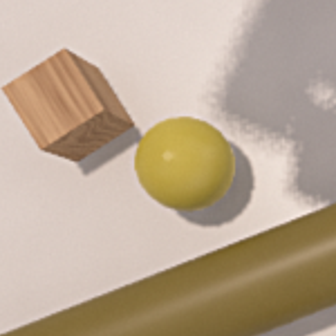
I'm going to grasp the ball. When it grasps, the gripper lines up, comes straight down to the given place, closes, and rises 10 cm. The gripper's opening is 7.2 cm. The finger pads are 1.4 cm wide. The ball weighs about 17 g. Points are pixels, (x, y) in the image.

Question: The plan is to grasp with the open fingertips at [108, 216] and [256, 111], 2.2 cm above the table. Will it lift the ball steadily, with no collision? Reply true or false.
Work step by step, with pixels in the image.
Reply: Way in: clear.
The fingers overlap it by 1.6 cm from their tips.
Width at the pads: 3.6 cm
Once gripped, the pads press on it about 10° from head-on.
Weight: about 17 g
Center of mass: [185, 164], 0.0 cm horizontally from the middle of where it's gripped
The pads can hold that.
Answer: true
